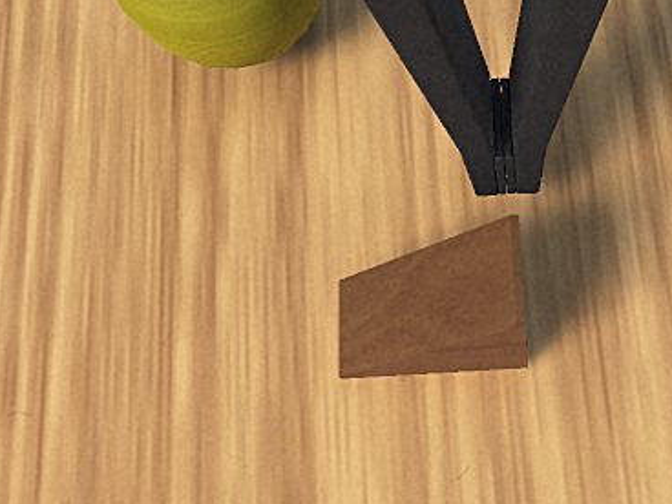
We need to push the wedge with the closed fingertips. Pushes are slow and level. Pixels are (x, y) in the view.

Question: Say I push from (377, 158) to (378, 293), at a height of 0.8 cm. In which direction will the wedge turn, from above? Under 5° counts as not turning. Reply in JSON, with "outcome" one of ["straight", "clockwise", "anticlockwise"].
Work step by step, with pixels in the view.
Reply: In the view, it goes mostly down.
The center of mass is at (454, 308). Projected to the push's height, it's at (456, 315).
The push's line passes left of the center of mass.
Pushing down, left of the center of mass, turns it counterclockwise.
Answer: {"outcome": "anticlockwise"}
